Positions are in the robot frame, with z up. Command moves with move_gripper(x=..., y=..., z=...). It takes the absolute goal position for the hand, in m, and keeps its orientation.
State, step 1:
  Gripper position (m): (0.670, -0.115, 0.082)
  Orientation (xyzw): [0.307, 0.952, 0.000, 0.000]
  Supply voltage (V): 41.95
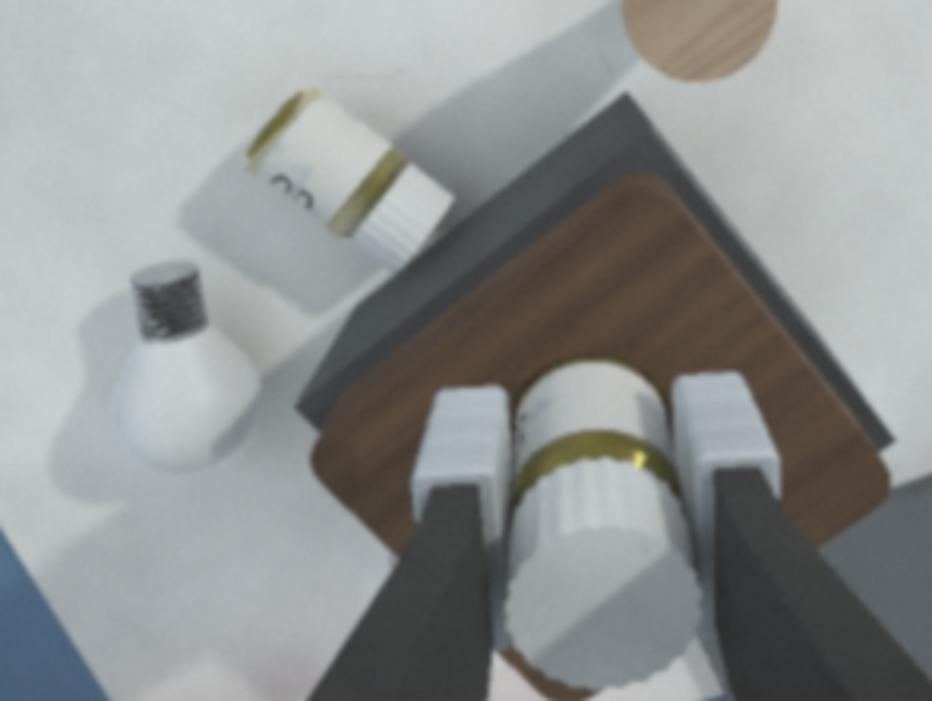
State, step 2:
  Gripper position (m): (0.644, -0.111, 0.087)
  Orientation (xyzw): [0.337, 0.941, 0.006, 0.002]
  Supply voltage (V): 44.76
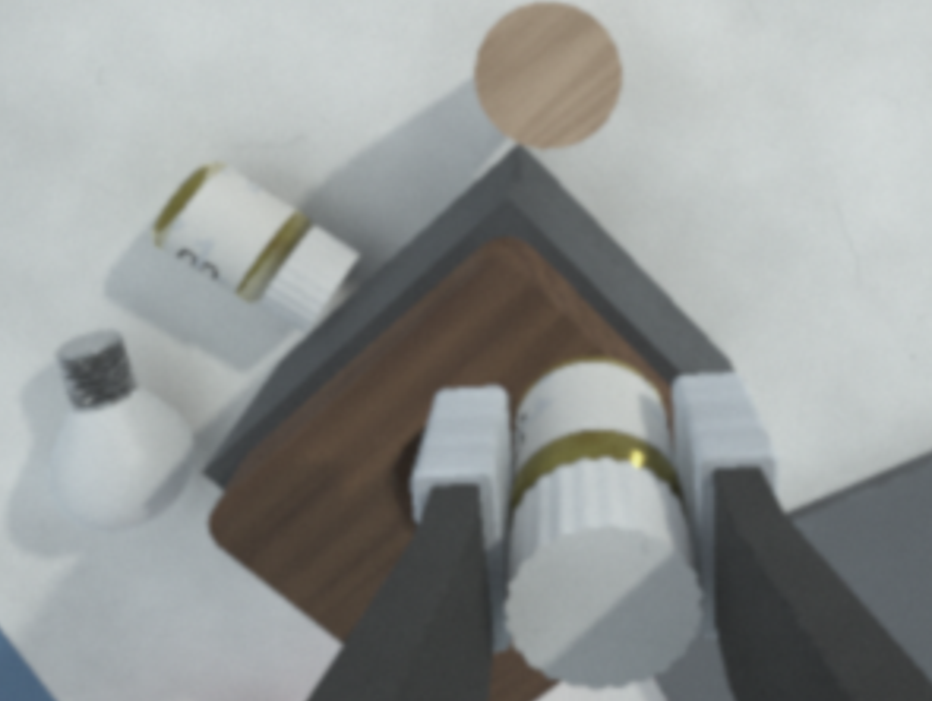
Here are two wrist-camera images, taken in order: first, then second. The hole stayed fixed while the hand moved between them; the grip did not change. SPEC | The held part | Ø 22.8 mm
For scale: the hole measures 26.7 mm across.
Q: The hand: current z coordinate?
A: 0.087 m
